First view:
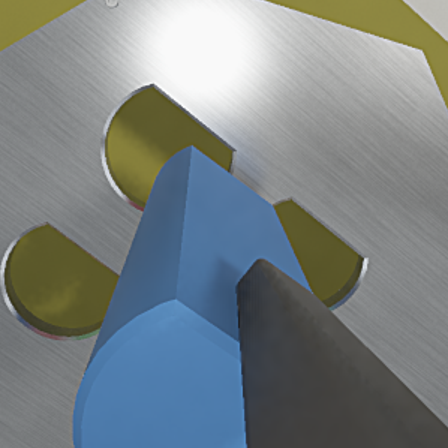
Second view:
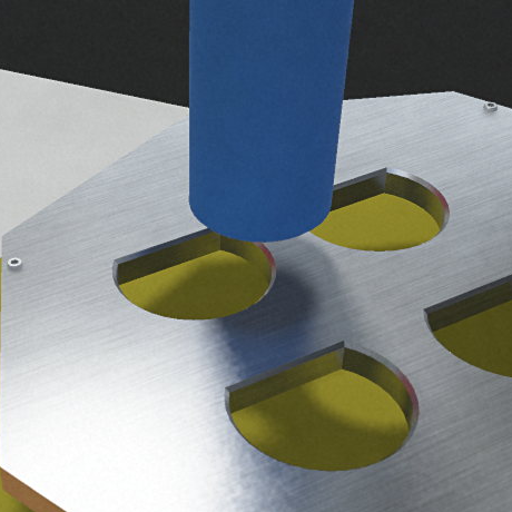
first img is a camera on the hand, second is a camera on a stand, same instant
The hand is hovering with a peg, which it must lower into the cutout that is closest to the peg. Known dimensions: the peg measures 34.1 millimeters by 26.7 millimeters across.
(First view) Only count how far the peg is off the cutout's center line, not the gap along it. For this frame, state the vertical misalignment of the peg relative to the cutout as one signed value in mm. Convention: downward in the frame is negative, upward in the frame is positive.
-12 mm
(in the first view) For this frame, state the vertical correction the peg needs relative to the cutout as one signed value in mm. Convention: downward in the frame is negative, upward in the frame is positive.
+12 mm
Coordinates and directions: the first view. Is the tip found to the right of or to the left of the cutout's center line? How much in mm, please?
Right, 13 mm
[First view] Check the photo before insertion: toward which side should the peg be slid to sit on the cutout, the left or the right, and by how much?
The left, 13 mm
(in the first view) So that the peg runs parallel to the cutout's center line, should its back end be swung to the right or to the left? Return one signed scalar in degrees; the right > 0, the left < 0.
0.0
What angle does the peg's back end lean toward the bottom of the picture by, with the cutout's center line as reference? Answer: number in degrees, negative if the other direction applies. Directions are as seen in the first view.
0.0
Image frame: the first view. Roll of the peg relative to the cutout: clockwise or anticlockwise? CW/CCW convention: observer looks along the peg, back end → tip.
Anticlockwise
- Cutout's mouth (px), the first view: (168, 151)
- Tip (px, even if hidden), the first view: (211, 202)
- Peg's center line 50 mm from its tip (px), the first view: (215, 259)
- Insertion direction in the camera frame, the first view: [0.00, -0.27, 0.96]
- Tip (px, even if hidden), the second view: (259, 204)
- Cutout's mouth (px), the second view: (193, 267)
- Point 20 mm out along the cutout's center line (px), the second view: (194, 199)
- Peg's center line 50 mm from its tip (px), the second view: (270, 5)
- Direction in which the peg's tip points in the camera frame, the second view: [0.06, 0.75, 0.66]
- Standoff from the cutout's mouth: 14 mm
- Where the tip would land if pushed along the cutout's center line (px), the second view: (256, 249)
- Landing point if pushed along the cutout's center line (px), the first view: (210, 191)
